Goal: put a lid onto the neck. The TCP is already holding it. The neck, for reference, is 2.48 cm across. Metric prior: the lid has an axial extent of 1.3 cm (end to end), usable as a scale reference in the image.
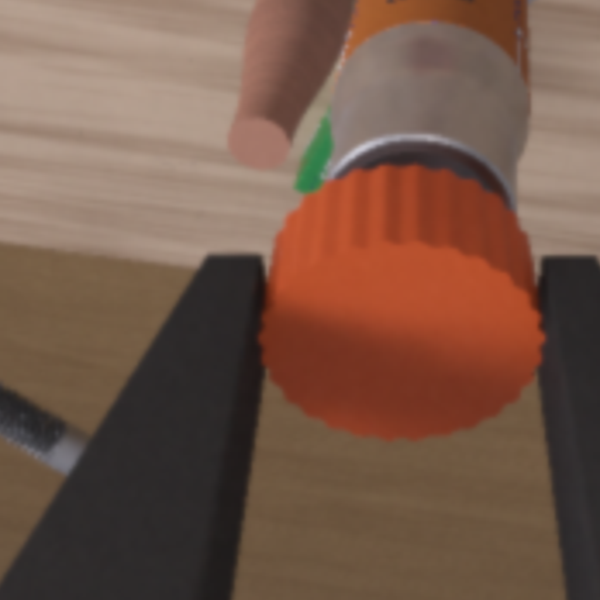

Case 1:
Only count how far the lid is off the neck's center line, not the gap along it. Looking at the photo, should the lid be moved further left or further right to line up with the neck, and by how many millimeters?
Further right, 1 mm
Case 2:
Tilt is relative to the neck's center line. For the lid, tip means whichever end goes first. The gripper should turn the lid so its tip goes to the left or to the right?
So the tip goes to the right.
